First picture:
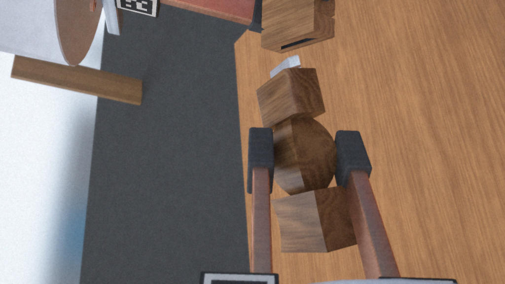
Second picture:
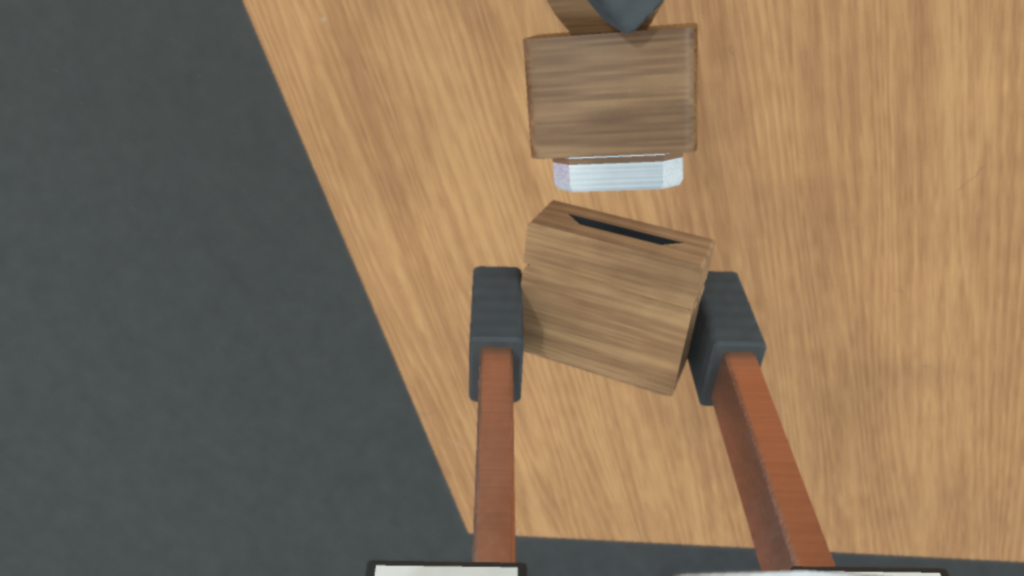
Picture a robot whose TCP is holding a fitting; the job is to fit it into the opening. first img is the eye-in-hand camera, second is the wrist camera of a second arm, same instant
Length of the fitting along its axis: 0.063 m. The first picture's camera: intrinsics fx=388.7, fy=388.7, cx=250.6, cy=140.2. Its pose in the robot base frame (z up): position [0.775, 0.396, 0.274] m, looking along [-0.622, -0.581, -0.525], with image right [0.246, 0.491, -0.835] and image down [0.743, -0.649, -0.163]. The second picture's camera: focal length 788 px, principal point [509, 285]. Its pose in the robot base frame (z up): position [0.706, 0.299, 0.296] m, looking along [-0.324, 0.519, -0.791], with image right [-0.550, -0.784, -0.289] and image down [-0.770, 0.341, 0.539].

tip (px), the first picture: [281, 64]
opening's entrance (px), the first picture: [295, 43]
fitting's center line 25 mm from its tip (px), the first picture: [296, 133]
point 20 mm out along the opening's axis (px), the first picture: [294, 97]
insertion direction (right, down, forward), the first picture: [0.03, -1.00, 0.07]
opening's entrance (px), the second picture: [622, 231]
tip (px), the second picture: [617, 188]
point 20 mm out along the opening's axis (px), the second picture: [644, 101]
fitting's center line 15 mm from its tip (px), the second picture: [613, 76]
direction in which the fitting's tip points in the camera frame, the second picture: [0.08, 0.94, 0.33]
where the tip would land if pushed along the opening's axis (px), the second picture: [606, 249]
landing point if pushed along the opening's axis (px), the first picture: [282, 38]

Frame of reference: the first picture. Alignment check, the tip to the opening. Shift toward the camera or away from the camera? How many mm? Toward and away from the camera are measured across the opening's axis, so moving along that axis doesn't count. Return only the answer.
away, 5 mm

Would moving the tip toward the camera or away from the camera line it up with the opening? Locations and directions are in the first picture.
away

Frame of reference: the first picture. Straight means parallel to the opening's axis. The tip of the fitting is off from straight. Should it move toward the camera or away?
toward

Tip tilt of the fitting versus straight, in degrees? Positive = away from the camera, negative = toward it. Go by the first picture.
+5°

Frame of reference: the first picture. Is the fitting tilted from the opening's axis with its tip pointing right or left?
left

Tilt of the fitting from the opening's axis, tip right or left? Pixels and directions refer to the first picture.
left

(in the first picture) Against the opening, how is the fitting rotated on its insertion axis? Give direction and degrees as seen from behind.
Anticlockwise 11°

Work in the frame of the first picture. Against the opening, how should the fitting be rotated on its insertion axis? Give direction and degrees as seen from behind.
Clockwise 11°
